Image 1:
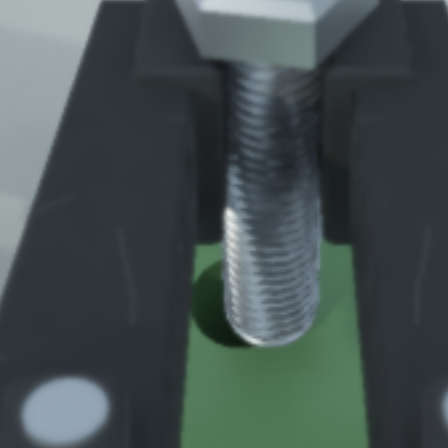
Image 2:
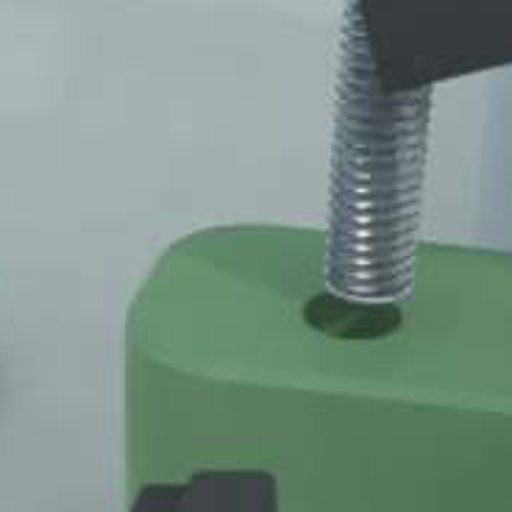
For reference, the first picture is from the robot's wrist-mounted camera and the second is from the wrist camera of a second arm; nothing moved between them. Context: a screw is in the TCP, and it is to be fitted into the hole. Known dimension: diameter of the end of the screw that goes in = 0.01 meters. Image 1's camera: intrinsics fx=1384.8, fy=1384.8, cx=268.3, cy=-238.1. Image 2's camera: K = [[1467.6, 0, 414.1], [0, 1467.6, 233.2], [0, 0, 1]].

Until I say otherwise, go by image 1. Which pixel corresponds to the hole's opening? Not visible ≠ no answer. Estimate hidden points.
(240, 300)
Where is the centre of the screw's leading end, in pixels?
(271, 305)
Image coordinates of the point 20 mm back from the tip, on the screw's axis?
(271, 190)
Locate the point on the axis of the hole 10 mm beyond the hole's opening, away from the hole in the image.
(239, 246)
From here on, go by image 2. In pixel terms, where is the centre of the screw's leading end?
(367, 284)
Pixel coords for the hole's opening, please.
(351, 314)
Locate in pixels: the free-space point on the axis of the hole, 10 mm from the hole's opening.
(359, 229)
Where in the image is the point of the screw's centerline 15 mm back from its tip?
(378, 156)
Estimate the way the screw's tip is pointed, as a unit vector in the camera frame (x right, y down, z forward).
[-0.09, 0.90, 0.43]
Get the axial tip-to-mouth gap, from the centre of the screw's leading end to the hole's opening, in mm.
1.9
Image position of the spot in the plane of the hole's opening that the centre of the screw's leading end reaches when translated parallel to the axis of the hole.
(366, 300)
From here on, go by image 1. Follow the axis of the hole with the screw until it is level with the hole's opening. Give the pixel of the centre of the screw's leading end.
(271, 315)
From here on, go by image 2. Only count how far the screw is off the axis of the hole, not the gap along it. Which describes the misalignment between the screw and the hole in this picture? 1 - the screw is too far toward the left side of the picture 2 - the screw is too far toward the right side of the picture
2
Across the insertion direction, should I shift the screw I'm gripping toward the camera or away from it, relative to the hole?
I should shift it toward the camera.
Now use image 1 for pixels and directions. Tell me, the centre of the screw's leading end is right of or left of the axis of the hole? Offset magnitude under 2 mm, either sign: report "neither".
Right
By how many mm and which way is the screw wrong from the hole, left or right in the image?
3.3 mm right
